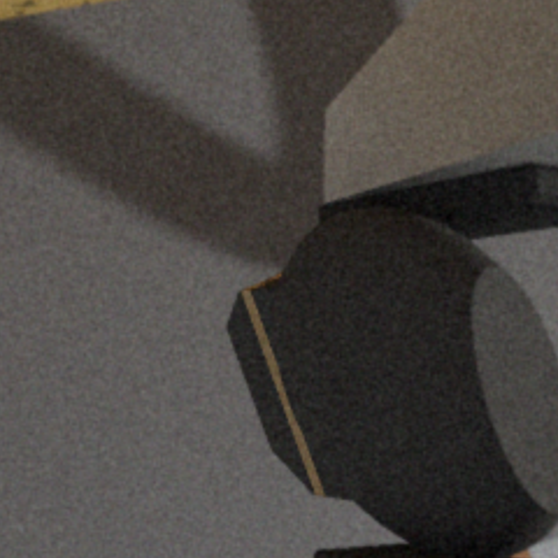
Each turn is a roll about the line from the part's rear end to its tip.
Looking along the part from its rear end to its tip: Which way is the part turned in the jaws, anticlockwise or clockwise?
anticlockwise

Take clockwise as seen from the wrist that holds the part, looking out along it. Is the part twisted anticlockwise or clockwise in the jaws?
anticlockwise

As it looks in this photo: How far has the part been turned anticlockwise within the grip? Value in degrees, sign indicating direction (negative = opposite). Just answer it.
24
